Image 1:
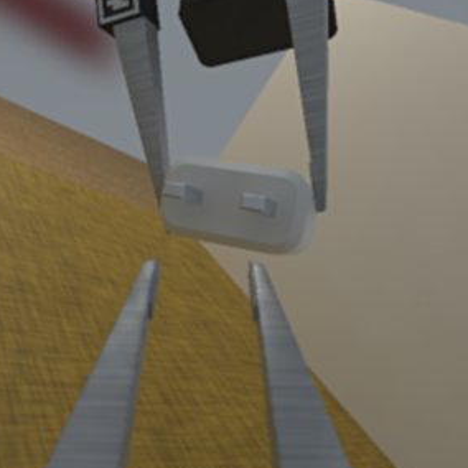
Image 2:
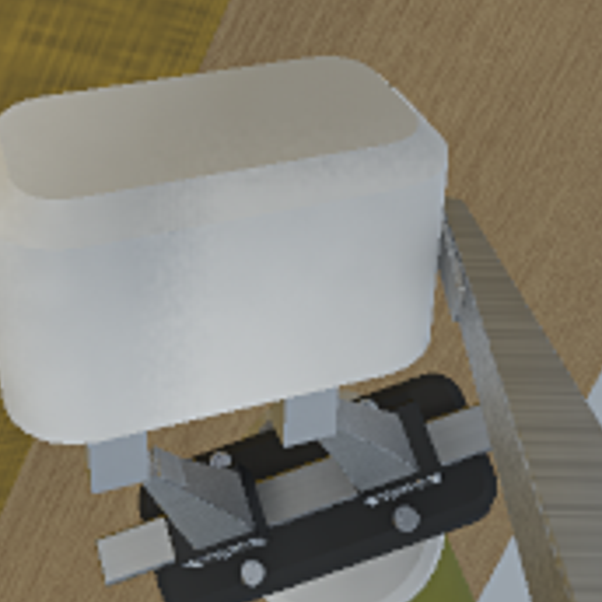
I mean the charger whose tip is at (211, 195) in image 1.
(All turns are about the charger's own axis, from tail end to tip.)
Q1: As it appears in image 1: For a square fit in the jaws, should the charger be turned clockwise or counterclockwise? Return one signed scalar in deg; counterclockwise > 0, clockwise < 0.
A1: +18
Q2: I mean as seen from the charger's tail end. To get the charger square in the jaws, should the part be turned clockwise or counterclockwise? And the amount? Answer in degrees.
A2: 18° clockwise
